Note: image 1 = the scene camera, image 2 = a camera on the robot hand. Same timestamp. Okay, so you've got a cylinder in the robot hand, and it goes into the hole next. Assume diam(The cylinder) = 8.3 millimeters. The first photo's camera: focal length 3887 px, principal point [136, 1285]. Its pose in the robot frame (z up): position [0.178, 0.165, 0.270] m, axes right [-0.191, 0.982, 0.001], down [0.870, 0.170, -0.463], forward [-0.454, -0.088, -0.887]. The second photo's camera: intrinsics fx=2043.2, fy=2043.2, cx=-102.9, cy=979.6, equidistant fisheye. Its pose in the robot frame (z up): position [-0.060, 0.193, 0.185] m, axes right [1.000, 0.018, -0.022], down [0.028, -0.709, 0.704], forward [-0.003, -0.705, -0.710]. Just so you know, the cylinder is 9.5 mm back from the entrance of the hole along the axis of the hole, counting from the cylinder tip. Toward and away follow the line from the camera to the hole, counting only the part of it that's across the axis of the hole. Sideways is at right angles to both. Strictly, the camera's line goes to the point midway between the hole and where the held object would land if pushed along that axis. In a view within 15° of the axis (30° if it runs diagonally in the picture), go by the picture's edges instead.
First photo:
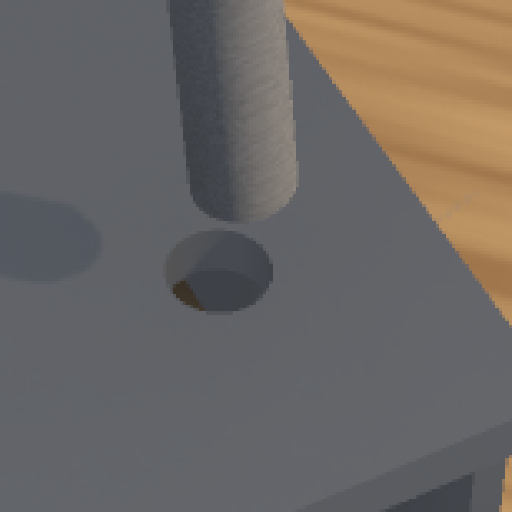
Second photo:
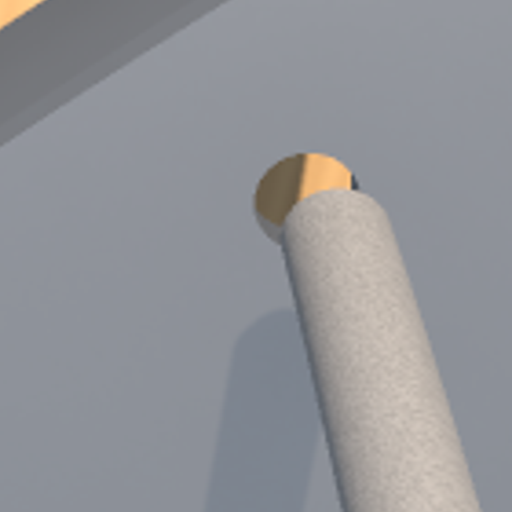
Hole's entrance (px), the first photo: [218, 271]
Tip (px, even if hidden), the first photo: [244, 191]
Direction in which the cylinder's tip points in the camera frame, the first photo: [0.10, 0.48, 0.87]
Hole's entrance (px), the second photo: [307, 202]
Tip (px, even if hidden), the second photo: [334, 230]
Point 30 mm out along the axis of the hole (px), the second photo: [373, 380]
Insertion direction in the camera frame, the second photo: [0.02, -0.70, 0.71]
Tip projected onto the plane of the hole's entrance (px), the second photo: [315, 181]
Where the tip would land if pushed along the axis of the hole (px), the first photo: [241, 278]
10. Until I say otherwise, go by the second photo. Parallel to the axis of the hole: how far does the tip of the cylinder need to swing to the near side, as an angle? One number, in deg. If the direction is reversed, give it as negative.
-5
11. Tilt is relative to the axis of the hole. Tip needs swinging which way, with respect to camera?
Away from the camera.
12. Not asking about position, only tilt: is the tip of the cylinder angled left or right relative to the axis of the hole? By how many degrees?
Right, 3°
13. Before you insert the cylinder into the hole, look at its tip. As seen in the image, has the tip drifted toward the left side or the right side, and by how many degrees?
The right side, 3 degrees
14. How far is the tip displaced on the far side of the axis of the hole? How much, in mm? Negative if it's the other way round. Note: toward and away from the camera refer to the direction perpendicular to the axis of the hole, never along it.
-1.5
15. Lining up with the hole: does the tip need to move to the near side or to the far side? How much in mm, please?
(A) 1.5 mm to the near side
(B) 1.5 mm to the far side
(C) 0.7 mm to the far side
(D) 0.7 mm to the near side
B
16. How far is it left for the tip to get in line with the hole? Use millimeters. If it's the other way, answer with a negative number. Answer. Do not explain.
1.2
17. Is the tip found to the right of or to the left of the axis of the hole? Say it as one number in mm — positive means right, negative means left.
1.2
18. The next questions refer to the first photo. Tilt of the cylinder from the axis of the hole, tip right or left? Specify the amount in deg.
Right, 6°
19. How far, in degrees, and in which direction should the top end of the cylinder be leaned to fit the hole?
6° to the right
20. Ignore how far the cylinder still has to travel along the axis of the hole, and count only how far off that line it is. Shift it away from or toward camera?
Away
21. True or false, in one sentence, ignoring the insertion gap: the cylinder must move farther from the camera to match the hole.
True, it must move farther from the camera.
